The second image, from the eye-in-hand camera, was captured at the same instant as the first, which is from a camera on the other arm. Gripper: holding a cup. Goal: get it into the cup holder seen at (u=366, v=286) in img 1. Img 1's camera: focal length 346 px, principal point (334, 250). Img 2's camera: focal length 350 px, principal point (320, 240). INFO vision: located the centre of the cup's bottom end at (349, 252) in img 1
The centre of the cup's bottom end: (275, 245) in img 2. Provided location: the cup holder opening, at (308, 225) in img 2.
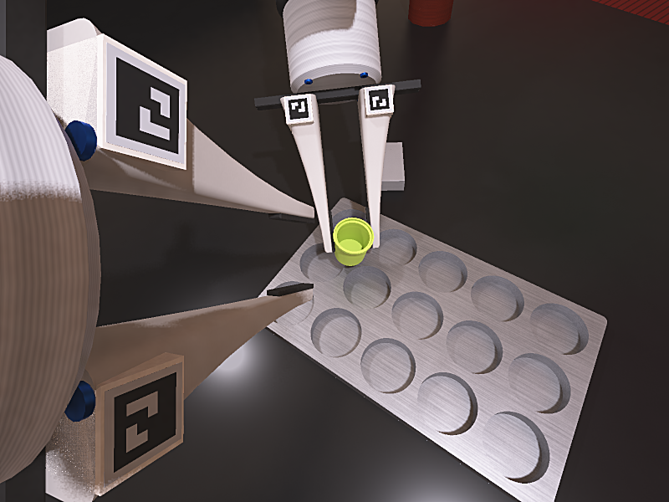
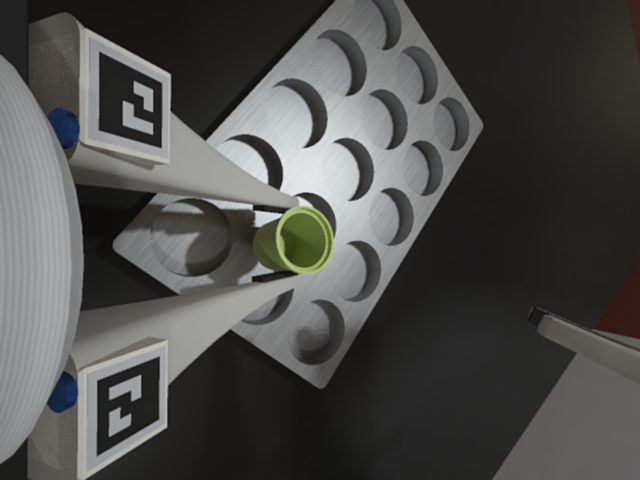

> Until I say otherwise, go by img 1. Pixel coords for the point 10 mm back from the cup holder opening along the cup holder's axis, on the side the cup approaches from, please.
(366, 280)

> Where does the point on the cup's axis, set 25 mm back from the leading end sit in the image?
(353, 235)

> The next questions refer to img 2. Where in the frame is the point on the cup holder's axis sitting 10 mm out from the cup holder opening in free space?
(317, 225)

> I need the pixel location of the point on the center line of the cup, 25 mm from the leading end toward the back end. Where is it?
(306, 239)

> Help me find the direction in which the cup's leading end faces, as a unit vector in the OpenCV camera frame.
[-0.59, 0.11, 0.80]

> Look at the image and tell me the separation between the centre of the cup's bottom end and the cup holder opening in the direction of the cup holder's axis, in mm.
12.7 mm

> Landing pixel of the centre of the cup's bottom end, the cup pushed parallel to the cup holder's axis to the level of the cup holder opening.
(265, 244)

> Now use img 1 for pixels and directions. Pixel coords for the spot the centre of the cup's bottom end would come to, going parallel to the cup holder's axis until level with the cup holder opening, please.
(350, 261)

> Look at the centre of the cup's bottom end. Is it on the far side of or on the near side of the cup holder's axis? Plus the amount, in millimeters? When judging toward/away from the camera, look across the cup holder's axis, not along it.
Far side, 22.2 mm

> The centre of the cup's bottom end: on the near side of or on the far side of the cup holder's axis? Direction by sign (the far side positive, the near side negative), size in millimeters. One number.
22.2

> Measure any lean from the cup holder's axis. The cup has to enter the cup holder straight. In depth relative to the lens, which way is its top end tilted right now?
Toward the lens

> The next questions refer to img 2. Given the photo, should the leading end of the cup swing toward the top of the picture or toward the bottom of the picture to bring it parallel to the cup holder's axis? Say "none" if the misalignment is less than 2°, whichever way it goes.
Up

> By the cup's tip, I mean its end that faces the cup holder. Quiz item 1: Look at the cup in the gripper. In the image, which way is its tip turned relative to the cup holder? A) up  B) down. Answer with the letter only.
B
